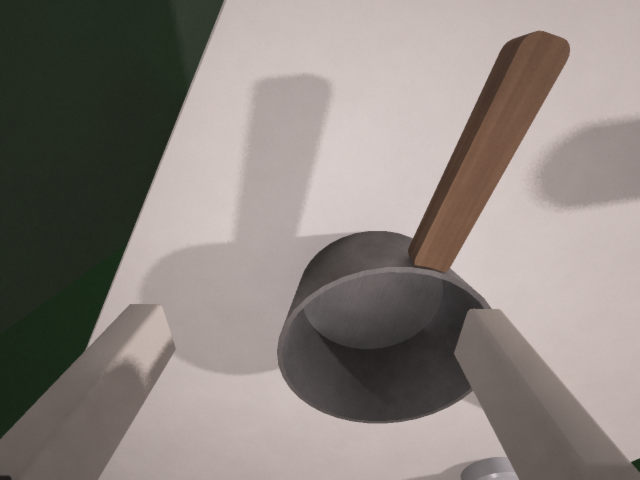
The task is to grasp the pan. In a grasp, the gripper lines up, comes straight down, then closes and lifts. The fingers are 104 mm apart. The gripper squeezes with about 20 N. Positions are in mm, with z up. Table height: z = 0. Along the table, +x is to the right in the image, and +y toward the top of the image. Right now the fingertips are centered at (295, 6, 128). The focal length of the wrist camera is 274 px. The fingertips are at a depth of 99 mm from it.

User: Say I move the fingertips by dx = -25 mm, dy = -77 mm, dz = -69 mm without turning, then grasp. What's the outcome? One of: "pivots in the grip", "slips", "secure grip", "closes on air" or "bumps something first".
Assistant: pivots in the grip

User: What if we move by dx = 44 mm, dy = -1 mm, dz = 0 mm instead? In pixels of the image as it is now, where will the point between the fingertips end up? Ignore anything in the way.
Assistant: (436, 331)

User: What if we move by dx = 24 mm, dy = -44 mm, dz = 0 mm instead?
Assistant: (371, 405)

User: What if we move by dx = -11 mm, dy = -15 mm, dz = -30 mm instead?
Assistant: (293, 306)
